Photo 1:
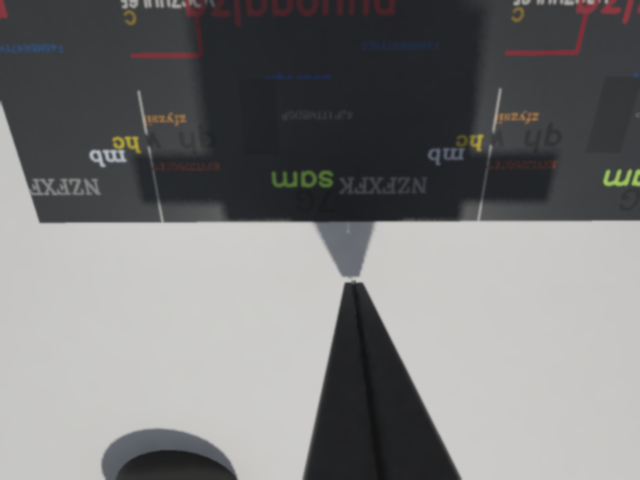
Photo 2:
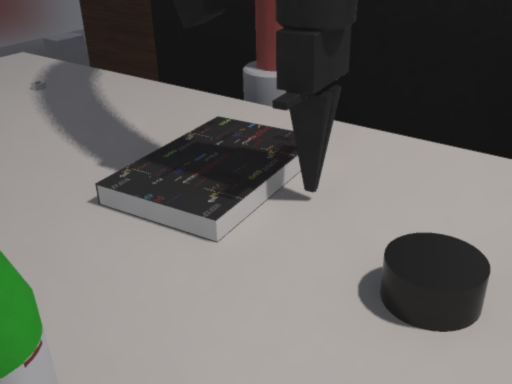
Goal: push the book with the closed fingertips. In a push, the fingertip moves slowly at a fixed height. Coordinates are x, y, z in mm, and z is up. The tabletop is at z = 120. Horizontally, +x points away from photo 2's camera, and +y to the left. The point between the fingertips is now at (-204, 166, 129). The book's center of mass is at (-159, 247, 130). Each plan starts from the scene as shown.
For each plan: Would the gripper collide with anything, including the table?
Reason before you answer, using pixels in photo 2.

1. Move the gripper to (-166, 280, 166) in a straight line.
Path of the gripper's tip: (310, 190) to (176, 135)
Height above the table: 9 mm to 46 mm
After 30 mm, a finger hits the book at (273, 173).
Answer: Yes

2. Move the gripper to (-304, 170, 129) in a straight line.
Path of the gripper's tip: (310, 190) to (317, 259)
Height above the table: 9 mm to 9 mm
Nothing is in the way.
Answer: No

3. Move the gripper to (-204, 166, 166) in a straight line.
Path of the gripper's tip: (310, 190) to (312, 149)
Height above the table: 9 mm to 46 mm
Nothing is in the way.
Answer: No

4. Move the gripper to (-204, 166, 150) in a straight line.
Path of the gripper's tip: (310, 190) to (311, 166)
Height above the table: 9 mm to 30 mm
Nothing is in the way.
Answer: No
